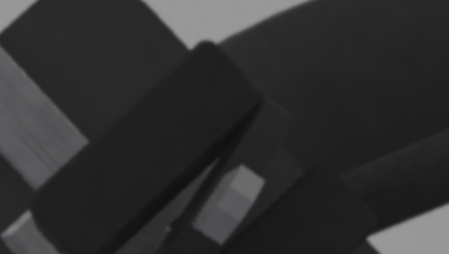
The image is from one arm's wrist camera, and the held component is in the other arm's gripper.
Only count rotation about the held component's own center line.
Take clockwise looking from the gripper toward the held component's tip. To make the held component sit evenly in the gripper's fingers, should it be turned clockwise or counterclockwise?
Counterclockwise
